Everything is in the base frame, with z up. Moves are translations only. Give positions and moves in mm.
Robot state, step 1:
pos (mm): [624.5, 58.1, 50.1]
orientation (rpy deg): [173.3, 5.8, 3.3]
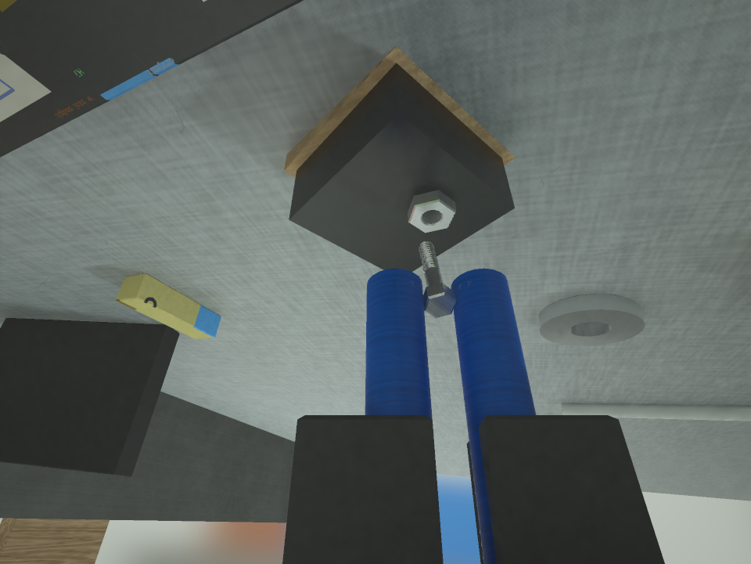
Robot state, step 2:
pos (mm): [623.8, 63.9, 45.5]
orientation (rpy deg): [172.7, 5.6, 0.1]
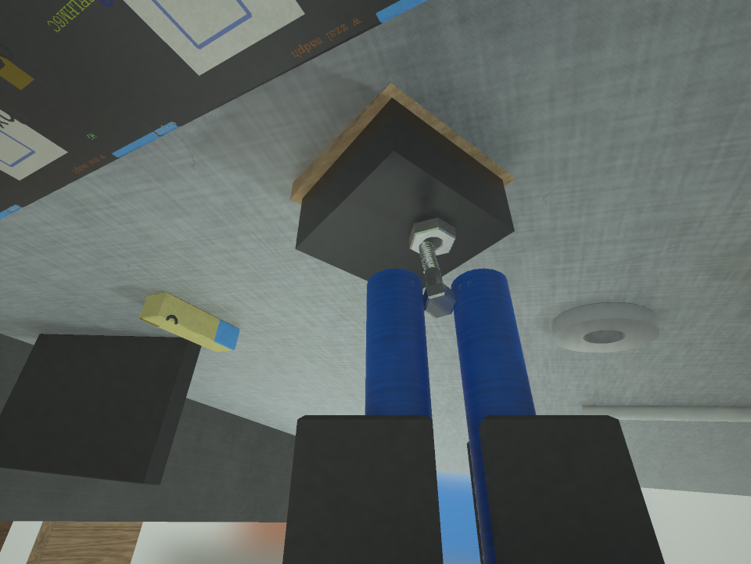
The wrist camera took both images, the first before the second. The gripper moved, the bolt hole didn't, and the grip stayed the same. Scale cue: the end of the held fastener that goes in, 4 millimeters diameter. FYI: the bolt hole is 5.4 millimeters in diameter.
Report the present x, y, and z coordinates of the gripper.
[623.8, 63.9, 45.5]
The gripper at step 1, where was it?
[624.5, 58.1, 50.1]
